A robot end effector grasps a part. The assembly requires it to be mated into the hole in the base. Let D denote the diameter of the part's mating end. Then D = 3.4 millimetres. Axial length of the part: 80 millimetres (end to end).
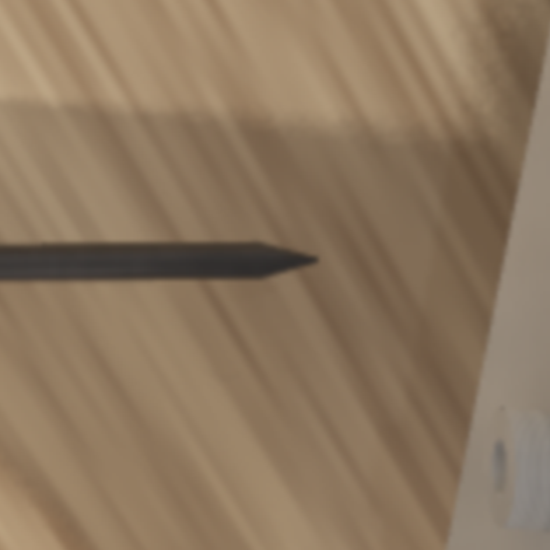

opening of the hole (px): (499, 466)
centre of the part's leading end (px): (318, 260)
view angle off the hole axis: 75.2 deg
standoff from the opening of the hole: 10 mm
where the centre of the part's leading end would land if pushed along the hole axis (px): (441, 268)
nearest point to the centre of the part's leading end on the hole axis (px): (358, 455)
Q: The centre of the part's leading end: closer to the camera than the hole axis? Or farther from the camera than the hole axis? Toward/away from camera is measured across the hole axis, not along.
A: farther
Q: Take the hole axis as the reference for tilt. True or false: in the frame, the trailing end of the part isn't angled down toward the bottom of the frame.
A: False
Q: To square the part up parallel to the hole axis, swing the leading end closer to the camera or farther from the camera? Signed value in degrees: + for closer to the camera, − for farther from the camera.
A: 2.7
